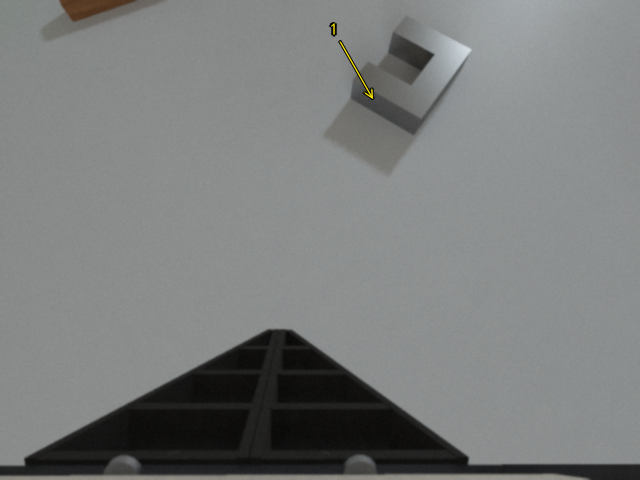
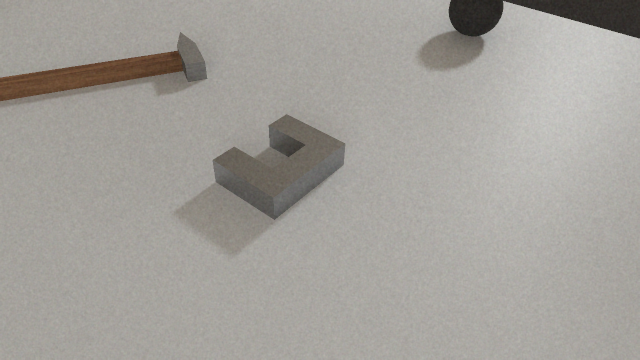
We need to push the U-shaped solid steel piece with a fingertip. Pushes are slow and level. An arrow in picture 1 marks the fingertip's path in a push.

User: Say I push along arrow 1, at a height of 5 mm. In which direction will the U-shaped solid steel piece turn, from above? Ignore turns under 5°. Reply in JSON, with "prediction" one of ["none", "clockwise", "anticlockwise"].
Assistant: {"prediction": "anticlockwise"}
